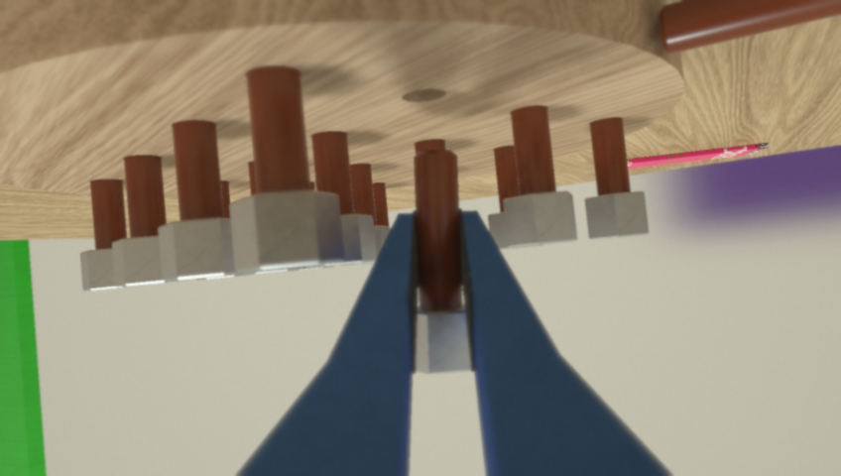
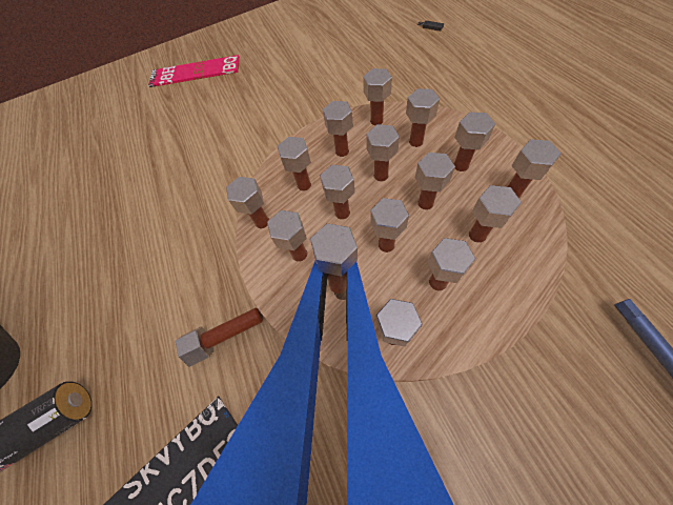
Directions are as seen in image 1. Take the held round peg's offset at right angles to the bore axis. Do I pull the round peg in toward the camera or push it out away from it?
Push it out away from the camera, 1.1 mm.
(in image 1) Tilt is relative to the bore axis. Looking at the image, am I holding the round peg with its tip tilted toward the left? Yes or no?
No
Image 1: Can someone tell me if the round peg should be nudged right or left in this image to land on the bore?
It should be nudged left.
